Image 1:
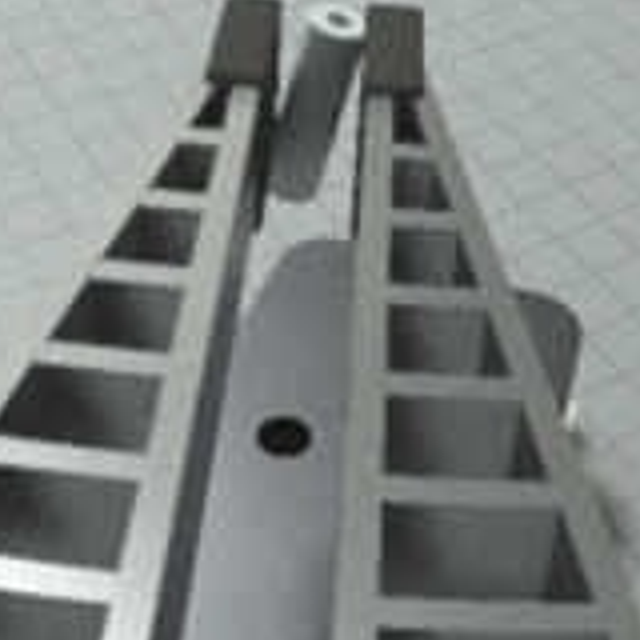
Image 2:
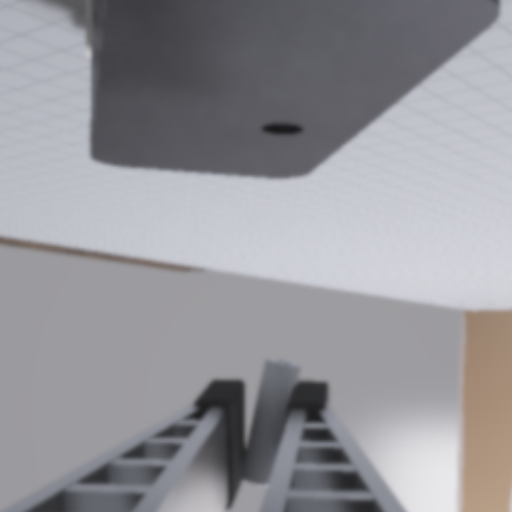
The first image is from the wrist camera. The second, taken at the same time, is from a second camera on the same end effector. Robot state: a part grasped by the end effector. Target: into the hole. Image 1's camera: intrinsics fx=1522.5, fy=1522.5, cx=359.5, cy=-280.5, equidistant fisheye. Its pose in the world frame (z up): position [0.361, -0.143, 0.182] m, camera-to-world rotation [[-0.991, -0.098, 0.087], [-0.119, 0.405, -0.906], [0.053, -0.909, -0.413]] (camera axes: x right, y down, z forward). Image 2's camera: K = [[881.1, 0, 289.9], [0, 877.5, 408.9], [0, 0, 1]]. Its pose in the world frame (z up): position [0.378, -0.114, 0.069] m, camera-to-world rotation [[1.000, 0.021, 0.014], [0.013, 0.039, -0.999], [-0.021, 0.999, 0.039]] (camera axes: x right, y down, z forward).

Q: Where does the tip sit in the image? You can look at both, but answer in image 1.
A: [289, 185]
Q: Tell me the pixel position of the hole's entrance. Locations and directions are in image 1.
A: [284, 436]
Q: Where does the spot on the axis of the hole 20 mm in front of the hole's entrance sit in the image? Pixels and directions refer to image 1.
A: [287, 333]
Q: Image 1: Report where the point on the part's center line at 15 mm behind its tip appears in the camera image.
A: [322, 76]
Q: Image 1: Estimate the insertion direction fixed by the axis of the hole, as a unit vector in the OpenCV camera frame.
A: [-0.05, 0.91, 0.41]
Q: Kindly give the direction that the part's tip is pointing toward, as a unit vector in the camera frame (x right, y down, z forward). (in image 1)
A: [-0.26, 0.92, 0.30]
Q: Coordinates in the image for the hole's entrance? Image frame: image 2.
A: [282, 129]
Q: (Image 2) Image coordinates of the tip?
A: [283, 362]
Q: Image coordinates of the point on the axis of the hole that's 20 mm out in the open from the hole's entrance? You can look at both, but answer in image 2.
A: [279, 247]
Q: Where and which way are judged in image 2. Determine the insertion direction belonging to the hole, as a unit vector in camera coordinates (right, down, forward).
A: [0.02, -1.00, -0.04]
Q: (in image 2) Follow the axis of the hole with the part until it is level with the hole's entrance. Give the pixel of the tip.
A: [288, 137]
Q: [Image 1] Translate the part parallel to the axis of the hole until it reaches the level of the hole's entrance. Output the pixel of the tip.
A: [281, 407]
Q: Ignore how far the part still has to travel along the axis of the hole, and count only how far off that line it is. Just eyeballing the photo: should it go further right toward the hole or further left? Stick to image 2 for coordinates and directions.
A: It should go further left.
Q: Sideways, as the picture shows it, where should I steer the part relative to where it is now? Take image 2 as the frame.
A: Further left
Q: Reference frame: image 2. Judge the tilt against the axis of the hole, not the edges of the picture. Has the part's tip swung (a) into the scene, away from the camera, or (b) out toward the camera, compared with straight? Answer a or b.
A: b
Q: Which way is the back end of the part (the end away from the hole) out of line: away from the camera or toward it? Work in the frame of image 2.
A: Away from the camera
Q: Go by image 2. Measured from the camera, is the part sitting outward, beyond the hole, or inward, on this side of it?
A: Outward
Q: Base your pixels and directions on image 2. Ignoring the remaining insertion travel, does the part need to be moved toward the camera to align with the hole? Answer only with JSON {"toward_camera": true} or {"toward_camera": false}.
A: {"toward_camera": true}
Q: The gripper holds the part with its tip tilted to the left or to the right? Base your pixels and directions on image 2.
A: The tip is tilted to the right.
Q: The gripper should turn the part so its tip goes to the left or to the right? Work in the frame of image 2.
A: So the tip goes to the left.
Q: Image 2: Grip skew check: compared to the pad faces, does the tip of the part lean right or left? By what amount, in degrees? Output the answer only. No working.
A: Right, 11.6 deg
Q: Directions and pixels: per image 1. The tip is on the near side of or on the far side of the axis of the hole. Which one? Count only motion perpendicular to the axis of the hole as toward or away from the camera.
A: Far side
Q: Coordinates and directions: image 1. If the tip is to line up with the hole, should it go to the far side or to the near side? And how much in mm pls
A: Near side, 4.9 mm
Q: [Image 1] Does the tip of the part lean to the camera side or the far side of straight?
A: It leans to the camera side, by 6.1°.
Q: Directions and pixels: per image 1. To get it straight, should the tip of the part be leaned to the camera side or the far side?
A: Lean it 6.1° to the far side.
